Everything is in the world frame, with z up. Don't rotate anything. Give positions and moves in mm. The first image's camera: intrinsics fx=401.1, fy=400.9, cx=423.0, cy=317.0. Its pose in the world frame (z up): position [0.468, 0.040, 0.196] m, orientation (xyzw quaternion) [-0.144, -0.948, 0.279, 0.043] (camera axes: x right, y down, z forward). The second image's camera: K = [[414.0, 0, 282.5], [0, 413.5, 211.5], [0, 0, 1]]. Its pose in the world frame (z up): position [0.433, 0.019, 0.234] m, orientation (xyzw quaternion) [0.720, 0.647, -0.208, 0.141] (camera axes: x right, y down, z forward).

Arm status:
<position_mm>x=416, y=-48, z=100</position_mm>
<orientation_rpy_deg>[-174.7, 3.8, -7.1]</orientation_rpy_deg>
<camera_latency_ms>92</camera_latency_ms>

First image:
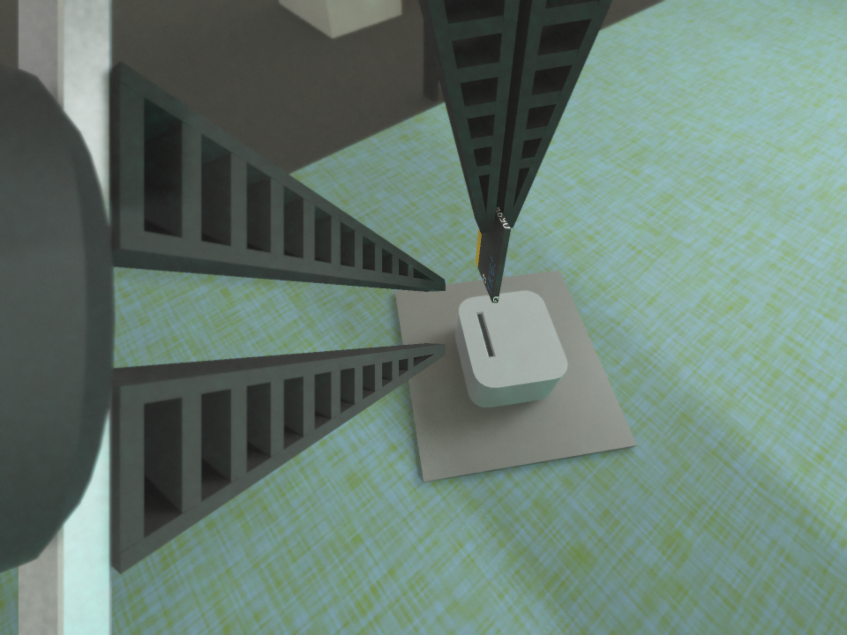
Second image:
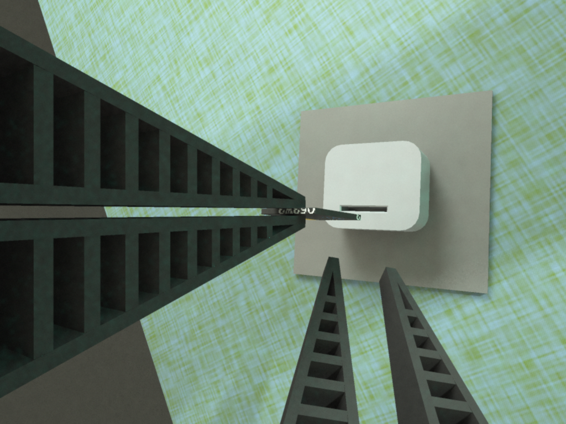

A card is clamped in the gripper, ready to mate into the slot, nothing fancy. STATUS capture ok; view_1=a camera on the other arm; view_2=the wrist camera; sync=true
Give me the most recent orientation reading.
[-174.7, 3.8, -7.1]

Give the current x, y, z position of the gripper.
x=416, y=-48, z=100
